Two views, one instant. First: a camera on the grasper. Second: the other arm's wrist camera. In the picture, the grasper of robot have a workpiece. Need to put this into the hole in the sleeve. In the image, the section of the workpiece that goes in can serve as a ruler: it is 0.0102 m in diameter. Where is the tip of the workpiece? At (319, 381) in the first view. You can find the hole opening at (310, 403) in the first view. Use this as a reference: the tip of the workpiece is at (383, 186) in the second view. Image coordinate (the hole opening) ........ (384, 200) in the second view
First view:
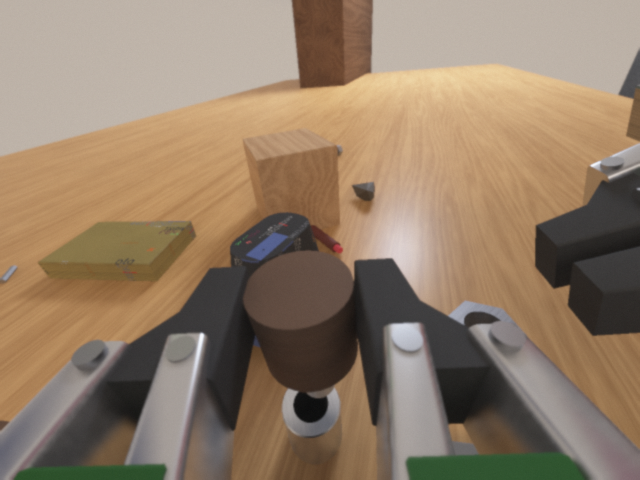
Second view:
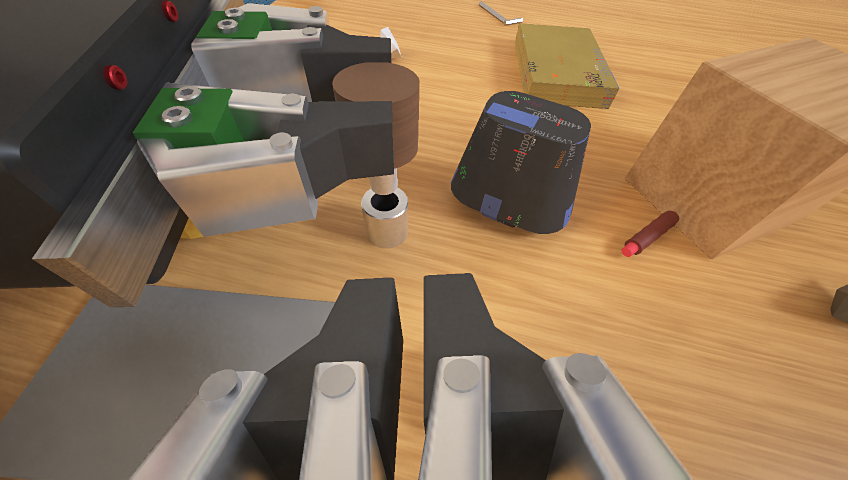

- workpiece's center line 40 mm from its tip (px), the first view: (297, 284)
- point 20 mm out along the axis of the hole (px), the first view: (304, 367)
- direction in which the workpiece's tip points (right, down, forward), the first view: [0.13, 0.83, 0.54]
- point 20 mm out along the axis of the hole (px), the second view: (381, 163)
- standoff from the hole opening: 1.20 cm
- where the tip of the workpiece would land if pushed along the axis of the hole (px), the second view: (385, 207)
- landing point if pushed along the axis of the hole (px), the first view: (321, 401)
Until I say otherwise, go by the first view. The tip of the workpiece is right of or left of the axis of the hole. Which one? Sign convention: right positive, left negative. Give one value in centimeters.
0.37
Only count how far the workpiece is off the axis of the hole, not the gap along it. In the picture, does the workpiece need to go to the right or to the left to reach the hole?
It needs to go to the left.
